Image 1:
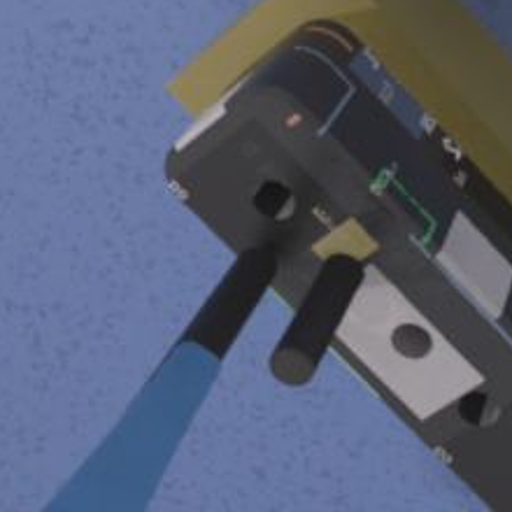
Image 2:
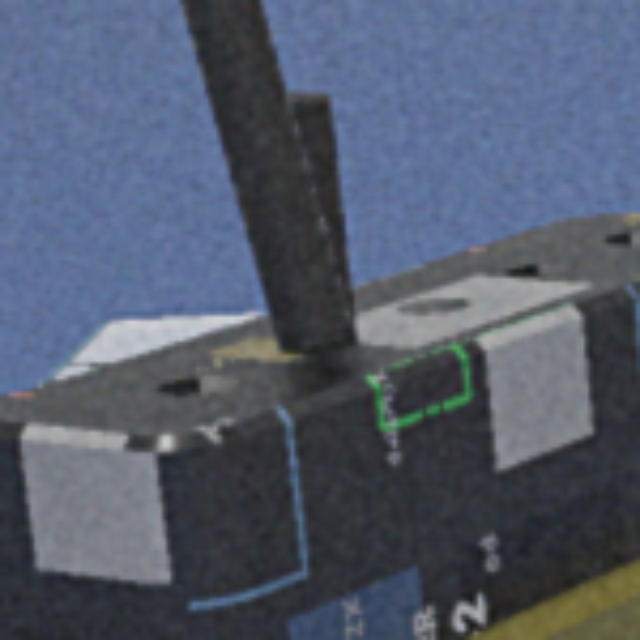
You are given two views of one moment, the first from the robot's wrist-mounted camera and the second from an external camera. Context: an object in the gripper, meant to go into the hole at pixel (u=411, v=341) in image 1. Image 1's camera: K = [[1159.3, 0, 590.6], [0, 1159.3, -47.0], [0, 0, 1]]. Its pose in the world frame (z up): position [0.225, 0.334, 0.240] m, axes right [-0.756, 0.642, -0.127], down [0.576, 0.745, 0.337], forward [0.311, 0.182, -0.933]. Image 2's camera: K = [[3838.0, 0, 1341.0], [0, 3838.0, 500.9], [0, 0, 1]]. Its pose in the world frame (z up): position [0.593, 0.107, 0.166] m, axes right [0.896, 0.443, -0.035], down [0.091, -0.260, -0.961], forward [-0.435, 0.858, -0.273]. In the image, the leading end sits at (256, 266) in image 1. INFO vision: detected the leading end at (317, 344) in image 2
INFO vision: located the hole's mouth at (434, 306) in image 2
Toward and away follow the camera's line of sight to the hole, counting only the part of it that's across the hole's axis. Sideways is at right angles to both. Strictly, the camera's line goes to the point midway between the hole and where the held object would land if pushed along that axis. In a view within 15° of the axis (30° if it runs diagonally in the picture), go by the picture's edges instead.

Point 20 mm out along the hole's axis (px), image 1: (376, 427)
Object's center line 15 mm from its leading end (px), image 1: (225, 312)
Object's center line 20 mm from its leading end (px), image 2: (258, 132)
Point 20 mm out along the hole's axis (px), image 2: (414, 106)
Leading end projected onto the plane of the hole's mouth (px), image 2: (321, 376)
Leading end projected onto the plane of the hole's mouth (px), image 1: (264, 255)

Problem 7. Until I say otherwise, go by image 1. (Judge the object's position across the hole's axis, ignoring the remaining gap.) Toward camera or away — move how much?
2.0 mm away from the camera.

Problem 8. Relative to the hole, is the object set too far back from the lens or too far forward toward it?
Too far forward toward the lens, 2.0 mm.

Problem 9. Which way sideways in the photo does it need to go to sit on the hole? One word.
right

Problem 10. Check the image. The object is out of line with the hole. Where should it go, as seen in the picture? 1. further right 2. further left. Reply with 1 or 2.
1

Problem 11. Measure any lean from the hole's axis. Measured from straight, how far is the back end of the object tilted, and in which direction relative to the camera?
10°, toward the camera
